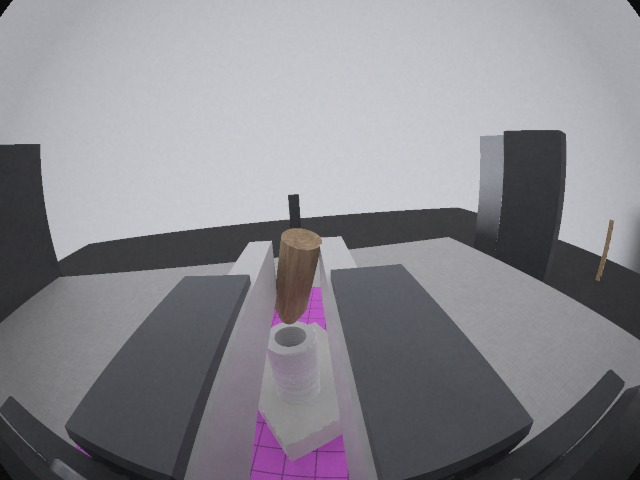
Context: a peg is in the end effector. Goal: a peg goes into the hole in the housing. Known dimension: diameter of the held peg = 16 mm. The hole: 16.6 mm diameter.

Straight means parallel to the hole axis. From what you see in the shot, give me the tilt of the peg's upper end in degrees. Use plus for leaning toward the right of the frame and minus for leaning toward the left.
11°

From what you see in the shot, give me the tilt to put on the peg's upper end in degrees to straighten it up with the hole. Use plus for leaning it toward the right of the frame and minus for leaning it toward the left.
-11°

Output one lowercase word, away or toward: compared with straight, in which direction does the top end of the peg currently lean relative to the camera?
toward

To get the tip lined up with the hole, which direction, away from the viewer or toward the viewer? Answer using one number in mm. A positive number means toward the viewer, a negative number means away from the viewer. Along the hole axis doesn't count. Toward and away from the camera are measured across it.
2.3

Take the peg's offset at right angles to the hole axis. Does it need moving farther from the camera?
No.

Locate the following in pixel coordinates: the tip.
(288, 317)

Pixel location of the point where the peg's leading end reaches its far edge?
(288, 310)

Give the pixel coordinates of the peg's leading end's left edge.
(279, 317)

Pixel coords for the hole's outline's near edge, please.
(291, 346)

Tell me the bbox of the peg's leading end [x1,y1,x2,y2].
[279, 310, 297, 324]

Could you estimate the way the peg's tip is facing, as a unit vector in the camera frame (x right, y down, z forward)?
[-0.19, 0.85, 0.49]

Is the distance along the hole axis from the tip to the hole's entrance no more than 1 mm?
no

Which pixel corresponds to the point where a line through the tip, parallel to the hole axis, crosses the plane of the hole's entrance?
(290, 333)

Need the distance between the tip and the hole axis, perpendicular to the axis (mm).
2.3
